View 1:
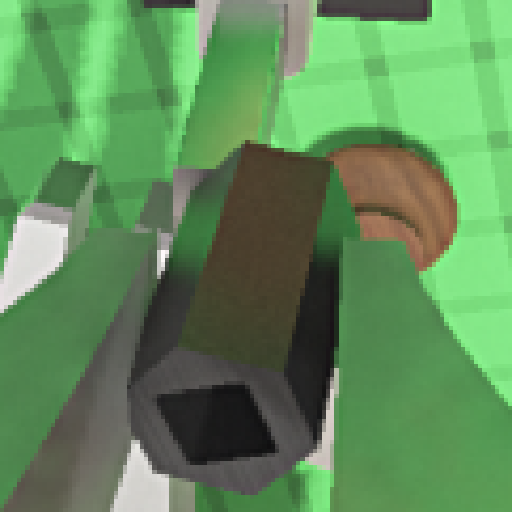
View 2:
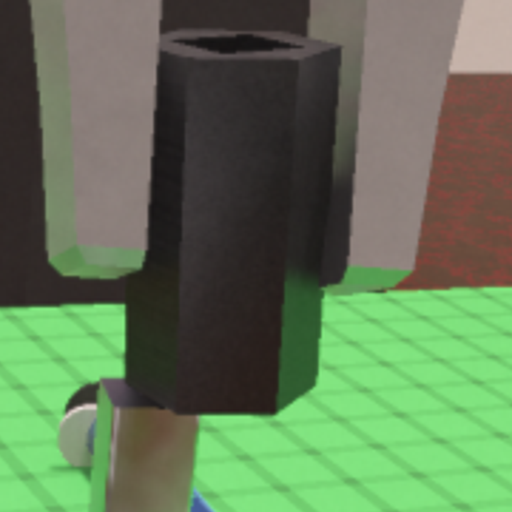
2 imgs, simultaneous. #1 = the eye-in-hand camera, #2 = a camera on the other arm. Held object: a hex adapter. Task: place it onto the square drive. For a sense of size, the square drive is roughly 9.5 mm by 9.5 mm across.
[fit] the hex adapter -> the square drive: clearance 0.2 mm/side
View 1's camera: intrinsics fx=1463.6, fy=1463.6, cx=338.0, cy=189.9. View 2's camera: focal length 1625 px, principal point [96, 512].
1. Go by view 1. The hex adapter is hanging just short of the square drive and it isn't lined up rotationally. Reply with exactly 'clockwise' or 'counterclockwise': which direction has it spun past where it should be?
counterclockwise
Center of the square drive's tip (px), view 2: [150, 392]
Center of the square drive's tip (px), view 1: [214, 202]
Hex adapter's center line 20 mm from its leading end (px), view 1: [245, 322]
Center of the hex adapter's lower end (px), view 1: [277, 209]
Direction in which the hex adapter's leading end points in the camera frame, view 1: [0.13, -0.58, 0.80]
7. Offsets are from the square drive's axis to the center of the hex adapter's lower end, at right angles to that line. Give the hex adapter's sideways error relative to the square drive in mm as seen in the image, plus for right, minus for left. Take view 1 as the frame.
+7 mm
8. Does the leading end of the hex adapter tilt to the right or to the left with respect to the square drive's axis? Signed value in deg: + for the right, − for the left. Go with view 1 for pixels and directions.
4
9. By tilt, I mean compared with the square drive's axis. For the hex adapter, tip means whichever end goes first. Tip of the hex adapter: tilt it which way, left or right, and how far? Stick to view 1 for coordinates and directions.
4° to the left
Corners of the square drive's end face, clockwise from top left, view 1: [172, 166], [254, 171], [254, 236], [175, 231]
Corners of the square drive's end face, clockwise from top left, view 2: [98, 376], [185, 378], [203, 409], [113, 407]
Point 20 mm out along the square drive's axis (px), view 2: [169, 205]
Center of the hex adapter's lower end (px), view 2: [220, 386]
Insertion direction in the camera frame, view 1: [0.07, -0.59, 0.80]
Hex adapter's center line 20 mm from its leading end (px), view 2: [229, 199]
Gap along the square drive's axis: 1 mm
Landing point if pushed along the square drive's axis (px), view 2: [219, 393]
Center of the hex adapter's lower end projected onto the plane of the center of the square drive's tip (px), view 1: [278, 205]
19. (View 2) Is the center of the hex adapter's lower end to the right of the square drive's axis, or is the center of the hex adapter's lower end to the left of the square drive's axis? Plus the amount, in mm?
Right, 7 mm
